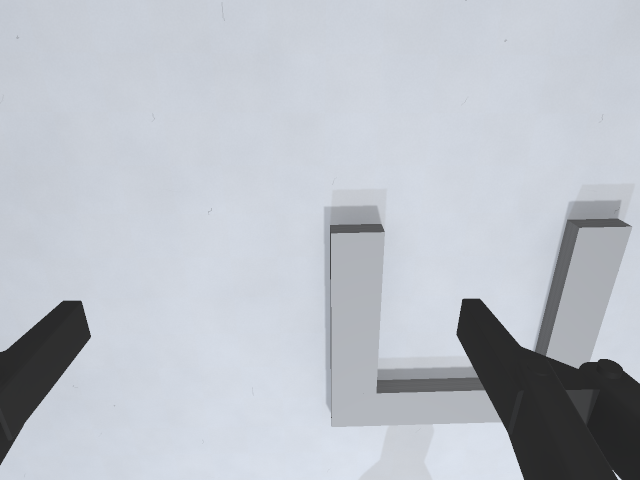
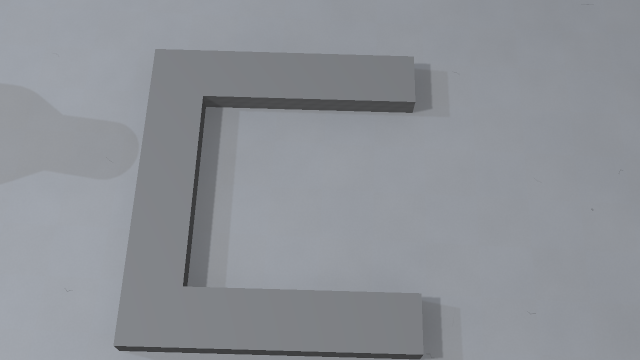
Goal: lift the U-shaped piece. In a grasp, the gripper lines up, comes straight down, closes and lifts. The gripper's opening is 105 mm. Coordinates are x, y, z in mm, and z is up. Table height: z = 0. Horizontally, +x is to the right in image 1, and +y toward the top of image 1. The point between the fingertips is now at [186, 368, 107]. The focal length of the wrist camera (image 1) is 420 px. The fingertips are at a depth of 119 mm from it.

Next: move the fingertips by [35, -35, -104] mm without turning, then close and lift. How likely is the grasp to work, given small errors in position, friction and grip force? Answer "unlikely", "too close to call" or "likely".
likely
